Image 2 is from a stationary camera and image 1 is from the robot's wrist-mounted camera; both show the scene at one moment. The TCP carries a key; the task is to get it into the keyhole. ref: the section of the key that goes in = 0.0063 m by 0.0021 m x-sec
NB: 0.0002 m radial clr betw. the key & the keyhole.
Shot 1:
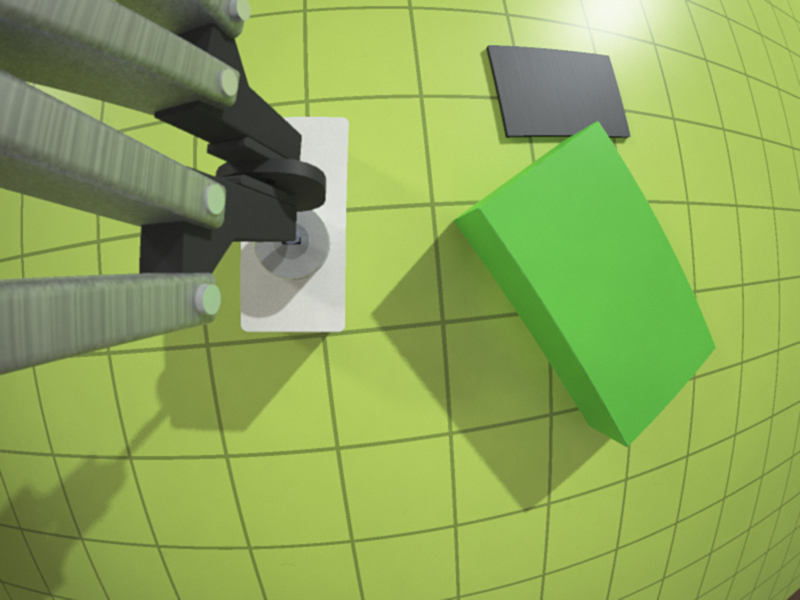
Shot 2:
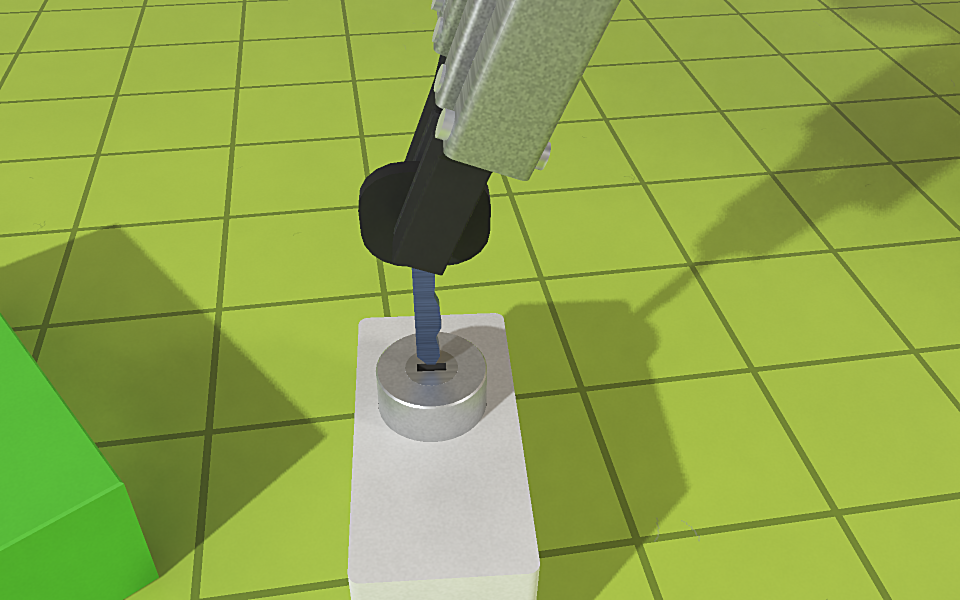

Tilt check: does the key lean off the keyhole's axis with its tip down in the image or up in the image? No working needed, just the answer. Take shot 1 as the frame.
down

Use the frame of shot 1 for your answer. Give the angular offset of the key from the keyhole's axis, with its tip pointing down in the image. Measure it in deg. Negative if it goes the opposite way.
10

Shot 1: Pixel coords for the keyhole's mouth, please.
(291, 240)

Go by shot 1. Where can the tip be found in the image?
(290, 240)

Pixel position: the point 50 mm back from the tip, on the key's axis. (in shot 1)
(269, 181)

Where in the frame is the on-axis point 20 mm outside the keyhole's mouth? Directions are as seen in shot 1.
(283, 234)

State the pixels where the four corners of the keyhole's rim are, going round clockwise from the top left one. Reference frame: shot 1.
(281, 237), (301, 237), (301, 244), (281, 244)

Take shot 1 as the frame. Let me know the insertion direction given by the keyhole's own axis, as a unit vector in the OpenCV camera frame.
[-0.14, -0.04, 0.99]

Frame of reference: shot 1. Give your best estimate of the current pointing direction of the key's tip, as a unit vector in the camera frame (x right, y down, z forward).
[-0.15, 0.12, 0.98]

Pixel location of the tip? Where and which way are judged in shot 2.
(431, 360)

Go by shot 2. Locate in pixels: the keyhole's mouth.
(431, 367)

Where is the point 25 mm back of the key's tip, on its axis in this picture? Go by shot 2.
(428, 289)

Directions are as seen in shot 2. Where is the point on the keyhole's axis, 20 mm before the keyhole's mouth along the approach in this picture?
(429, 301)

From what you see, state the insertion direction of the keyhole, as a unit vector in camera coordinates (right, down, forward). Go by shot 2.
[-0.02, 0.77, 0.64]

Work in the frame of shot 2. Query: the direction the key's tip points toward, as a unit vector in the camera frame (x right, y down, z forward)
[-0.02, 0.66, 0.76]

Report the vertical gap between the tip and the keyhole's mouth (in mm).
2.1 mm

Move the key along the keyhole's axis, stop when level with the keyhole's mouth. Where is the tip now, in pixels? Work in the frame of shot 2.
(431, 367)

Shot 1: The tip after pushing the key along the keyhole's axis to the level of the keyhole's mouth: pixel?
(291, 240)
